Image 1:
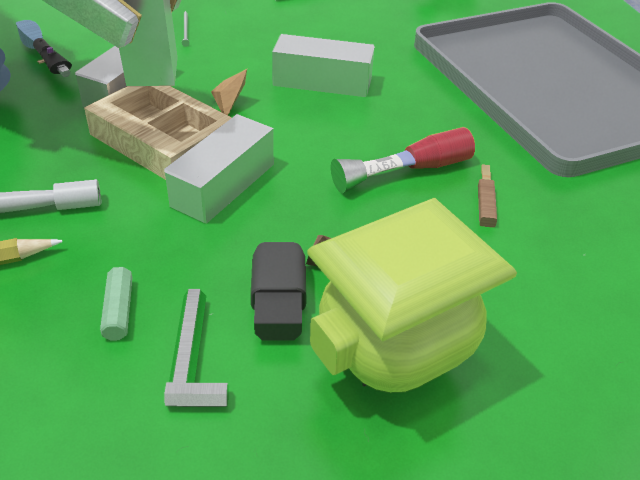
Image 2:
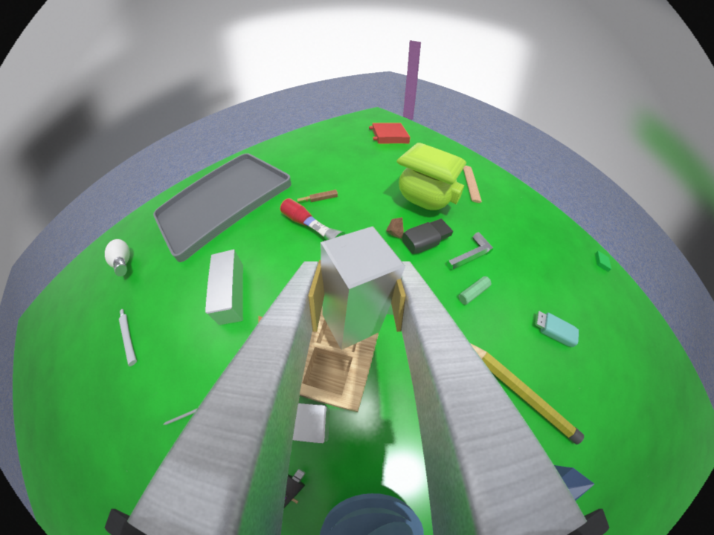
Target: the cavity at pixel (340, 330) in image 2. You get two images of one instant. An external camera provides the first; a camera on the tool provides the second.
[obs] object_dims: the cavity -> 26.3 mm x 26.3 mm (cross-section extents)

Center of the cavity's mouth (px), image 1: (182,121)
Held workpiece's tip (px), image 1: (152,72)
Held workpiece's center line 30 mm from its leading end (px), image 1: (144,19)
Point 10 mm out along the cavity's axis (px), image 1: (180,105)
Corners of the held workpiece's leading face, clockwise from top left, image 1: (133,60), (175,59), (173,85), (128,86)
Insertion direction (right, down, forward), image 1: [-0.03, 0.73, 0.68]
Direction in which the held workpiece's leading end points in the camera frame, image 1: [-0.04, 0.65, 0.76]
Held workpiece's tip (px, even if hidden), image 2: (350,324)
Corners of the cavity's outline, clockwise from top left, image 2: (328,308), (364,317), (354,352), (316,342)
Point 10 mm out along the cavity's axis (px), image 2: (339,324)
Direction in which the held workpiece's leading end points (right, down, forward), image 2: [-0.10, 0.62, 0.78]
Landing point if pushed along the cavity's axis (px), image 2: (351,342)
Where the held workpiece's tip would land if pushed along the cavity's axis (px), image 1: (160,124)

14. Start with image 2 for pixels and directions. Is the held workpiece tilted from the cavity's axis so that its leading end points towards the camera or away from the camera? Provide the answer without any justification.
Towards

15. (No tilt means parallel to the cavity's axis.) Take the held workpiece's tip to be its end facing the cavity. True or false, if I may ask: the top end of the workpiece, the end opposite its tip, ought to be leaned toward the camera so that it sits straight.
True

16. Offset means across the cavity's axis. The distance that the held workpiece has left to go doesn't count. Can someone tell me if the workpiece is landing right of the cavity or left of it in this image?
It's landing right of it.

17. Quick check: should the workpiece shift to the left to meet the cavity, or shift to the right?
It should shift to the left.

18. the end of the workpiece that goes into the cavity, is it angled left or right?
left

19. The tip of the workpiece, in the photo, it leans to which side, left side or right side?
left

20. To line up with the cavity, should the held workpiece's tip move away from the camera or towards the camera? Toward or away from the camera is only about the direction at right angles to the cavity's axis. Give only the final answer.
Away

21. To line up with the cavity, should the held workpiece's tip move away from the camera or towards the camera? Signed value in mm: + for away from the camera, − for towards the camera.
9.8

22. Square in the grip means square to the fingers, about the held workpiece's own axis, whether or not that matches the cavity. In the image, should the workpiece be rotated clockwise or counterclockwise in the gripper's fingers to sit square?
clockwise

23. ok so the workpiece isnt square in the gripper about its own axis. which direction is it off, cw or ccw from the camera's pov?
ccw
